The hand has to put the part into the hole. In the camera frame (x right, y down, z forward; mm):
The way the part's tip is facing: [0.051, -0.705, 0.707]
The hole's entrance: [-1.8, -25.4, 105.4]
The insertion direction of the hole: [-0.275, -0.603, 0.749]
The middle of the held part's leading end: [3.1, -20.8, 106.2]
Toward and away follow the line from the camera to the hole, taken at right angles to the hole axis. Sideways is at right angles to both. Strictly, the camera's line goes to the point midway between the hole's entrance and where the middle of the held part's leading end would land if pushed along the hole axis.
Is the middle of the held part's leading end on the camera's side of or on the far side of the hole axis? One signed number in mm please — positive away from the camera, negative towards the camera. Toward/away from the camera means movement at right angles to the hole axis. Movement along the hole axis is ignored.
5.6
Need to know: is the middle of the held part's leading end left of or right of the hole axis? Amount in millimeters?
1.5 mm right
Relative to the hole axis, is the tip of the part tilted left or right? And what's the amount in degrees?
19 deg right
